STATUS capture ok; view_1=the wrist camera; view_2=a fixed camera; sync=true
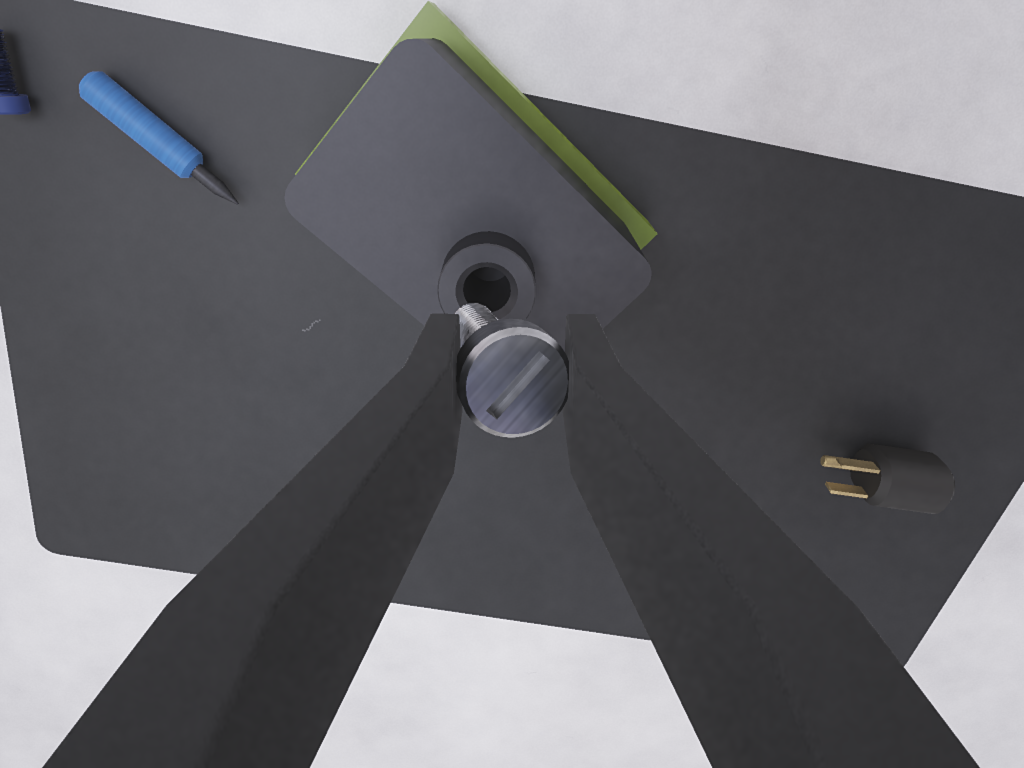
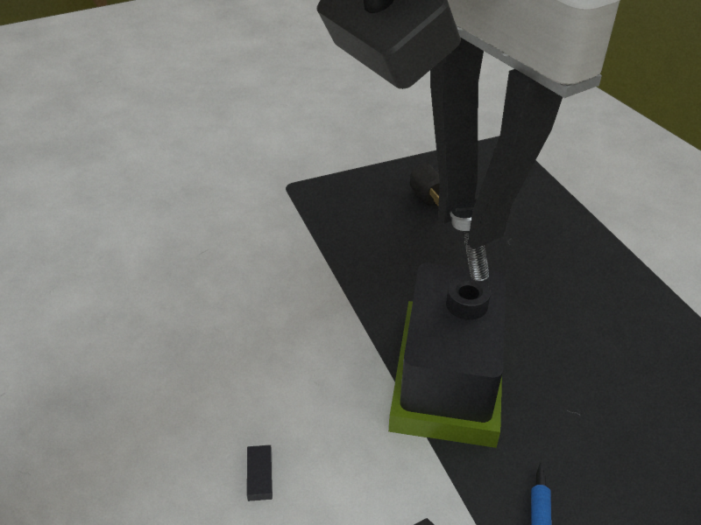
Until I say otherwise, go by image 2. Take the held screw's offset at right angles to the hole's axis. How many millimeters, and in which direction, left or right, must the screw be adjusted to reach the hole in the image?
5.2 mm, left
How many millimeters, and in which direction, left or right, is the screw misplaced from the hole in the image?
5.2 mm, right
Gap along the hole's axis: 13.5 mm
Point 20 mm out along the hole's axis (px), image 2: (473, 267)
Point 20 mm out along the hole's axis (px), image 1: (483, 319)
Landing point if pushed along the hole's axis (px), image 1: (474, 306)
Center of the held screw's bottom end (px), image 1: (472, 324)
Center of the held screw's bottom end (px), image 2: (480, 275)
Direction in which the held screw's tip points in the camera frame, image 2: [0.23, 0.79, 0.56]
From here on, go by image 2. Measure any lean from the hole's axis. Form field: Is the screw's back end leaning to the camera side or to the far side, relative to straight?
The back end leans 3° to the far side.
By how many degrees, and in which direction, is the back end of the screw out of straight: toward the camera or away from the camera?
3°, away from the camera
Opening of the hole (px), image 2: (469, 290)
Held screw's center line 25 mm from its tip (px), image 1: (491, 349)
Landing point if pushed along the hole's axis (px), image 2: (477, 290)
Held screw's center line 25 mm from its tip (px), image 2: (474, 244)
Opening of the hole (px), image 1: (486, 292)
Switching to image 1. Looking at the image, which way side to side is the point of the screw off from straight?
Left
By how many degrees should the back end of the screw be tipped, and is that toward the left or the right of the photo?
12°, toward the left.
